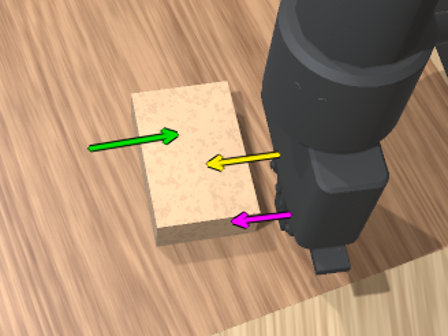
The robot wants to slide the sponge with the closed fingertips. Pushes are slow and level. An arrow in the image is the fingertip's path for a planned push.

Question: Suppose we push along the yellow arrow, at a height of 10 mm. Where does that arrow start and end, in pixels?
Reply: From (278, 154) to (209, 164)

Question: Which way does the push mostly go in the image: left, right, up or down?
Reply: left

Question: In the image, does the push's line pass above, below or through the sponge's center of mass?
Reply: Through it

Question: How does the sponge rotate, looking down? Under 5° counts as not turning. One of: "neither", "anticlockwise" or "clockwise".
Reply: neither
